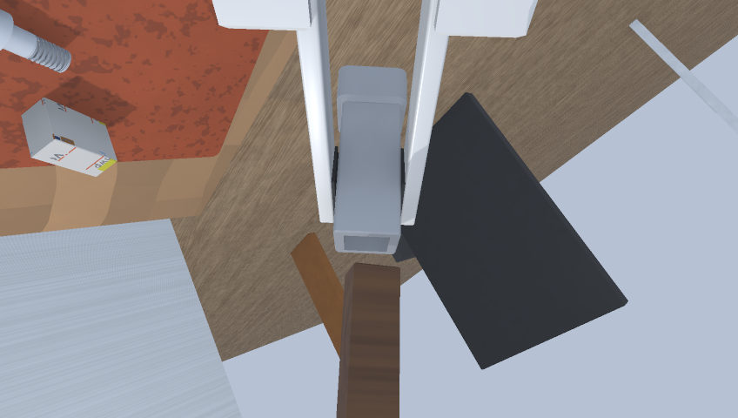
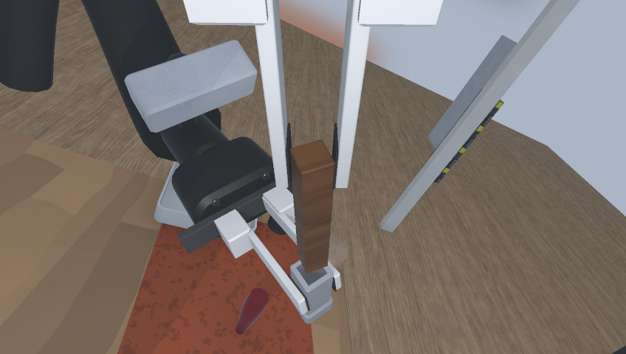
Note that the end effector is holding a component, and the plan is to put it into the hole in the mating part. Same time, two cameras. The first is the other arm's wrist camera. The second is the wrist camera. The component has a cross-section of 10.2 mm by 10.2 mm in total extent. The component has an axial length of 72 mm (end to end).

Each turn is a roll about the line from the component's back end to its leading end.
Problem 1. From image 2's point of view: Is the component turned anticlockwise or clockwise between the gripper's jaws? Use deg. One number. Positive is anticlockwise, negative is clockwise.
+22
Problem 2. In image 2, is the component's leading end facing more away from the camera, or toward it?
Away
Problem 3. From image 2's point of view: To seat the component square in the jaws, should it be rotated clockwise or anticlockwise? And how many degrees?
22° clockwise
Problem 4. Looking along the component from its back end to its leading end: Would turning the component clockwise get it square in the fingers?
Yes
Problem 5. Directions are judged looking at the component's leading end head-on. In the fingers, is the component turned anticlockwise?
No
